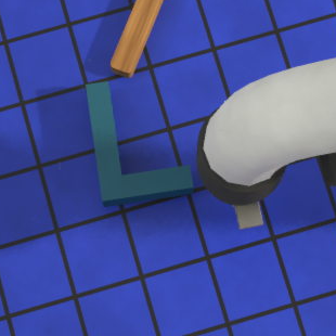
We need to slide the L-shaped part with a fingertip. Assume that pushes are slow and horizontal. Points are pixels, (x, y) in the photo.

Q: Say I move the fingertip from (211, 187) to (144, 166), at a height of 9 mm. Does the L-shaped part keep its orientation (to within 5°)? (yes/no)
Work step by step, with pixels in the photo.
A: In the photo, it goes mostly left.
The center of mass is at (124, 158).
The push's line passes through the center of mass.
Pushing left, through the center of mass, slides it with almost no turn.
Answer: yes
